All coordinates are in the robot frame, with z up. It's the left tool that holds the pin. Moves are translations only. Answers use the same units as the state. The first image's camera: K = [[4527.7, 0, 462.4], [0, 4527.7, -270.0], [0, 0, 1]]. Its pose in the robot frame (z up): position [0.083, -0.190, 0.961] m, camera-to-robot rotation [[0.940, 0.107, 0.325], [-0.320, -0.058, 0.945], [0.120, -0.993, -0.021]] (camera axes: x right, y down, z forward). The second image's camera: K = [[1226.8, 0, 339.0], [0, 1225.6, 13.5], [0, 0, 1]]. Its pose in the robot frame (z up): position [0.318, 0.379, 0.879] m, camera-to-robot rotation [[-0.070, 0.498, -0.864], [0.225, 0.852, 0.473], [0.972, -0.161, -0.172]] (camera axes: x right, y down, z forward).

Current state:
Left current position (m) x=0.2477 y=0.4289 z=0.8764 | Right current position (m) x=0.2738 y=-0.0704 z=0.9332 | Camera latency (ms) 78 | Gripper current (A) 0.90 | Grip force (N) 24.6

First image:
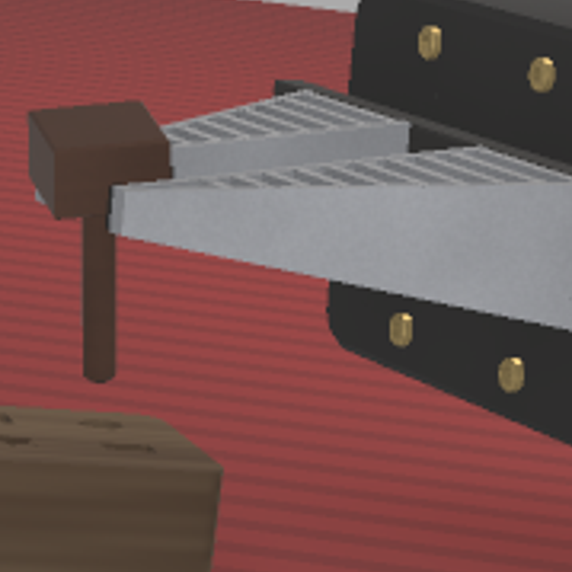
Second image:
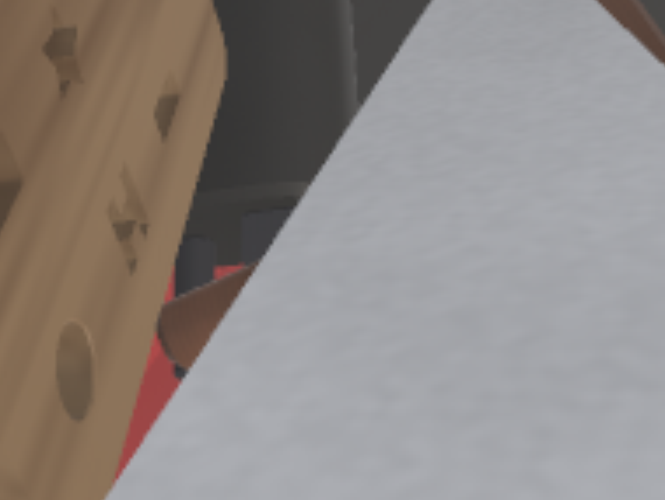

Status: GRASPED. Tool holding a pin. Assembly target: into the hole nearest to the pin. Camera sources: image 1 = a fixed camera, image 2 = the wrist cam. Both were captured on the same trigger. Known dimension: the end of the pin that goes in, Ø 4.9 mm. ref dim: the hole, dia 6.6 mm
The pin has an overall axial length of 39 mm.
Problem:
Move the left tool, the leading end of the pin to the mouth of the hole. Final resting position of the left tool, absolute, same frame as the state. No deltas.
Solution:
x=0.2487 y=0.4296 z=0.8697
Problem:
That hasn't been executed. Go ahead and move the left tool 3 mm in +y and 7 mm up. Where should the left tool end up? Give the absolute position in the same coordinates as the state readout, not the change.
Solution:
x=0.2477 y=0.4319 z=0.8834
